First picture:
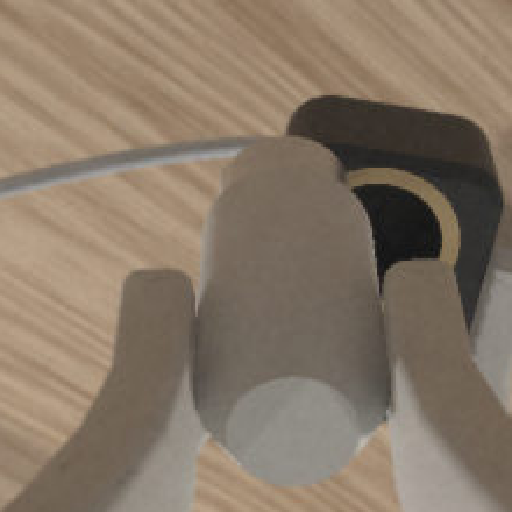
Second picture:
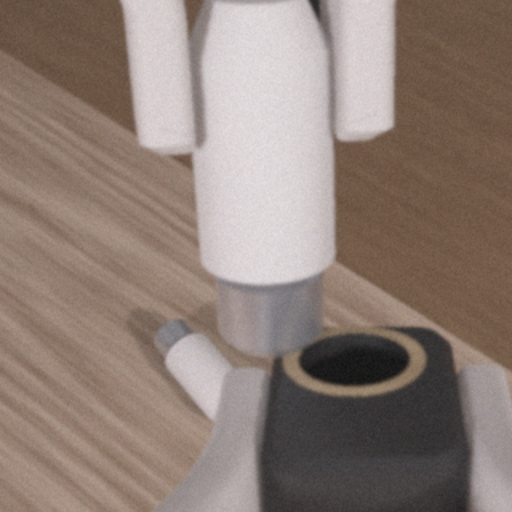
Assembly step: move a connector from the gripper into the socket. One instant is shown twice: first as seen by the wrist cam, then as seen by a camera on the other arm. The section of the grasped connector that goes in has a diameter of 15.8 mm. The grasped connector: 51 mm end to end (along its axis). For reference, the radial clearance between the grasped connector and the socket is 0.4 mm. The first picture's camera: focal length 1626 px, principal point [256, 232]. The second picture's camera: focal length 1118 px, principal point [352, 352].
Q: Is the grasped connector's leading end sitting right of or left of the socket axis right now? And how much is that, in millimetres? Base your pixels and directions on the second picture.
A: 12 mm left
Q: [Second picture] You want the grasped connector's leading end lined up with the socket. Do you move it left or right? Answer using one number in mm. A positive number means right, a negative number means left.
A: 12
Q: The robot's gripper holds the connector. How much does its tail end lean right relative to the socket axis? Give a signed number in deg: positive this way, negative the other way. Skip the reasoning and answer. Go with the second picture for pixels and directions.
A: 1
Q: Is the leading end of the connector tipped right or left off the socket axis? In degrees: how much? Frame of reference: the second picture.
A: 1° left
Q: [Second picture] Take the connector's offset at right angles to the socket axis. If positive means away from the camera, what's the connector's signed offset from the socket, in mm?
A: +7 mm
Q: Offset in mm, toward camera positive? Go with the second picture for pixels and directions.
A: -7 mm
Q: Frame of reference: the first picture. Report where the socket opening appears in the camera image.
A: [375, 243]
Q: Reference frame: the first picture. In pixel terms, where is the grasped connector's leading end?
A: [285, 186]
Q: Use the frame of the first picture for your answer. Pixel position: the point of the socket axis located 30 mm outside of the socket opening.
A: [390, 377]
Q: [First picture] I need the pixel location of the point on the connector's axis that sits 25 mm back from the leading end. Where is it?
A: [288, 291]
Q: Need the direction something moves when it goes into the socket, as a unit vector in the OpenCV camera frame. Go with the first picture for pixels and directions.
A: [0.01, -0.48, 0.88]
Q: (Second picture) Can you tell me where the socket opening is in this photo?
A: [354, 358]
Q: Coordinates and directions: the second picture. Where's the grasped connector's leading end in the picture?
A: [272, 340]
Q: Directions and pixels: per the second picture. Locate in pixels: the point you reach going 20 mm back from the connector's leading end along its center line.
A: [266, 216]
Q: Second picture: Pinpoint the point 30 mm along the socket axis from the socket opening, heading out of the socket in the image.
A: [350, 163]
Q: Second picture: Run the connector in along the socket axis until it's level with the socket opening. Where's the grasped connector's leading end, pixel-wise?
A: [272, 341]
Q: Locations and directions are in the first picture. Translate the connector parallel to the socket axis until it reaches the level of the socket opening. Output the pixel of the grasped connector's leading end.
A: [285, 185]
